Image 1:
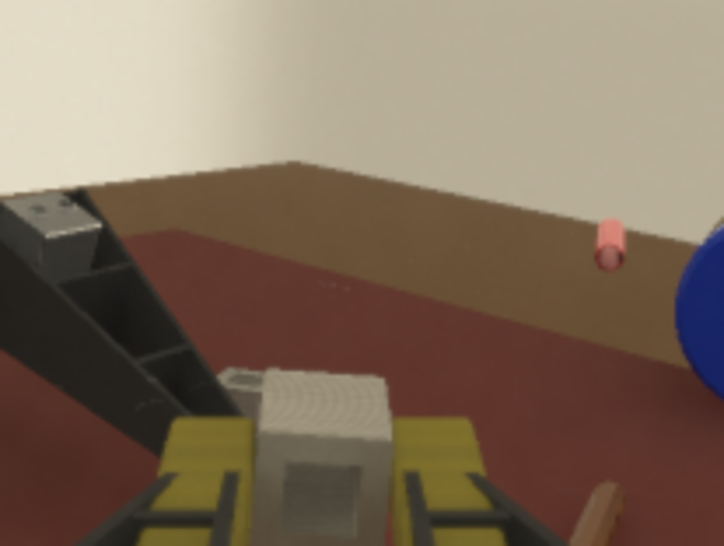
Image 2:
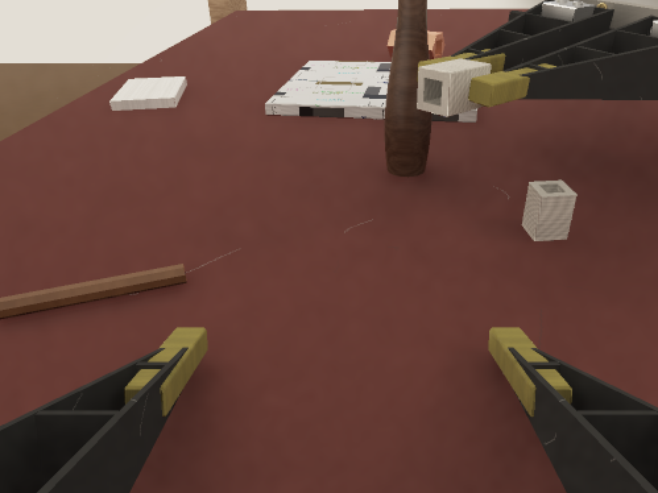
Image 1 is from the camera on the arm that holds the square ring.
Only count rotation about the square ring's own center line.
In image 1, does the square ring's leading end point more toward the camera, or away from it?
away

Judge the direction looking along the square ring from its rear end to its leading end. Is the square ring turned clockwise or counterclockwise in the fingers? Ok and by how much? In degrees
4 deg clockwise

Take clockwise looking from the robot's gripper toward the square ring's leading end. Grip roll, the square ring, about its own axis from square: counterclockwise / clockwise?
clockwise

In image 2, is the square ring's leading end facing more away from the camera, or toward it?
toward

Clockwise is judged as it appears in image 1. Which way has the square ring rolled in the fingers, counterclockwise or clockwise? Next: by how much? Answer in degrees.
4 deg clockwise
